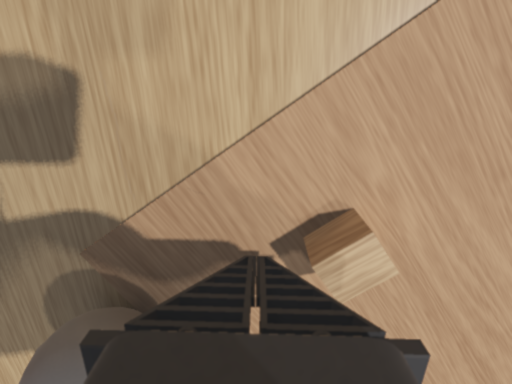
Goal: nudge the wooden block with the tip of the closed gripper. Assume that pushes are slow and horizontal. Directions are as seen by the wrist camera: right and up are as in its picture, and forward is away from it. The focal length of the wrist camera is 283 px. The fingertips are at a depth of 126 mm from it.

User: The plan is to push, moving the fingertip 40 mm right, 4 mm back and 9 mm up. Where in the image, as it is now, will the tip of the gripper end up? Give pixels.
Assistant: (349, 241)

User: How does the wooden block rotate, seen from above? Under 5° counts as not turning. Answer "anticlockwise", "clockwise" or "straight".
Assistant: clockwise
